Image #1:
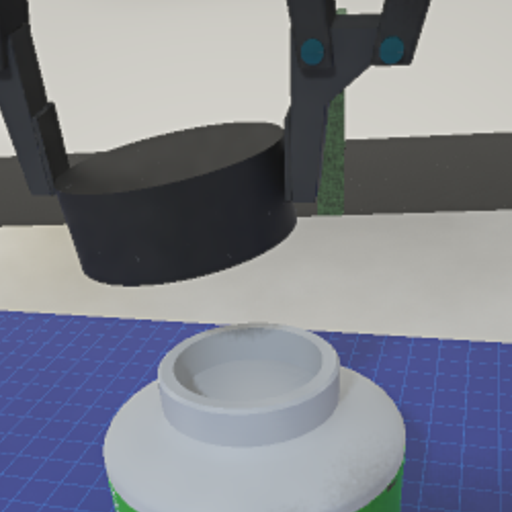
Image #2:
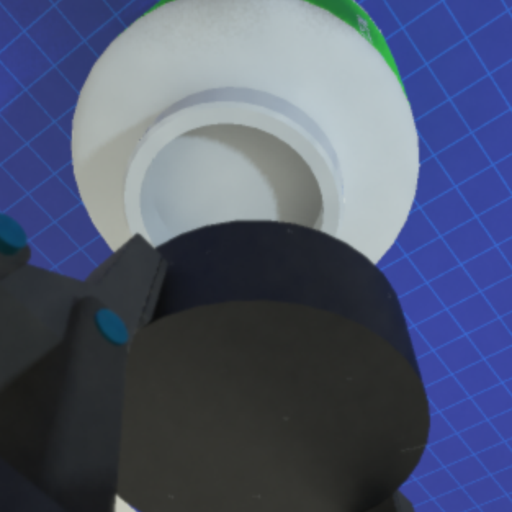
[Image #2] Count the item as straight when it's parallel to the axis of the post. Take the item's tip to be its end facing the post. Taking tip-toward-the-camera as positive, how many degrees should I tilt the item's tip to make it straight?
-3.5 degrees
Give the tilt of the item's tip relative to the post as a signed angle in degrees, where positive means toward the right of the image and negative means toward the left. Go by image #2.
-6.0°
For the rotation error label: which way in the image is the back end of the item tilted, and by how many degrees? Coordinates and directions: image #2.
Right, 6.0°
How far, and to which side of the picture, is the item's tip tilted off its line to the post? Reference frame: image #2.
6.0° to the left
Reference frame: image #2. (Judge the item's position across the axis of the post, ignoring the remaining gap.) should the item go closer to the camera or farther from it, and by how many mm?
closer to the camera, 8.1 mm
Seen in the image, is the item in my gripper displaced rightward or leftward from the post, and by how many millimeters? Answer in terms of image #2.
Rightward, 10.4 mm
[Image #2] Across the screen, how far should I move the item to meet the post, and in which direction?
10.4 mm to the left
